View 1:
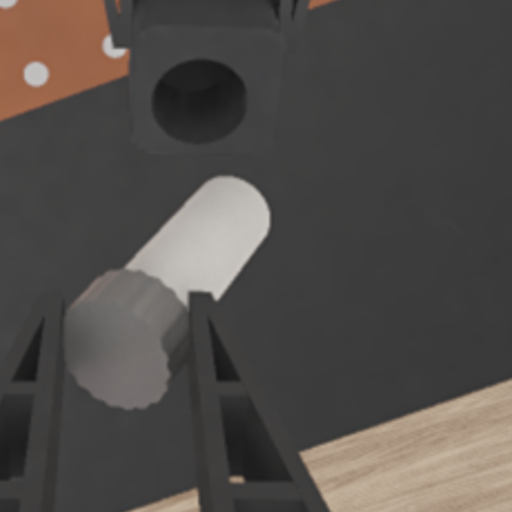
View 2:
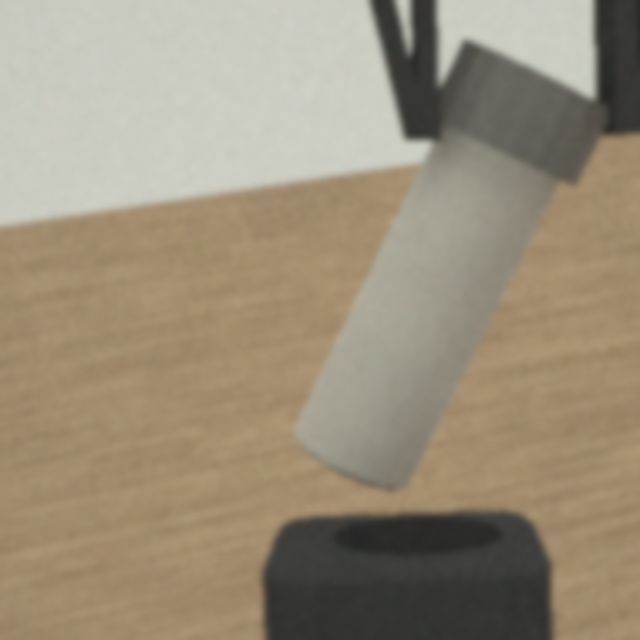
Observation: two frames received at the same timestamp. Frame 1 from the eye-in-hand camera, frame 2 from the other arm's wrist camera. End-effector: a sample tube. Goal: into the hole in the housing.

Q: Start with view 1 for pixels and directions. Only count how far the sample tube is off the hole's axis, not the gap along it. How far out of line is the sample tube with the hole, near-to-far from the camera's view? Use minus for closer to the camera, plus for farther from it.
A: +27 mm
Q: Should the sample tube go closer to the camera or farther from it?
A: Closer
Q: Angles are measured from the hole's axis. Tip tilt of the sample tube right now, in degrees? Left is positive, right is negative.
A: -26°
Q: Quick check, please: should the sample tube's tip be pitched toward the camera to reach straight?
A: Yes
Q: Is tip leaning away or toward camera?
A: away
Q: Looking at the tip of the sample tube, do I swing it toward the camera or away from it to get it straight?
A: Toward
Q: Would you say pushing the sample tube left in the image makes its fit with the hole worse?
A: No
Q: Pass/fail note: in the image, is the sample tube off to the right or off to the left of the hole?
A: Off to the right
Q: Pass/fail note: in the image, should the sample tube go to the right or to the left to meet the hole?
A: To the left
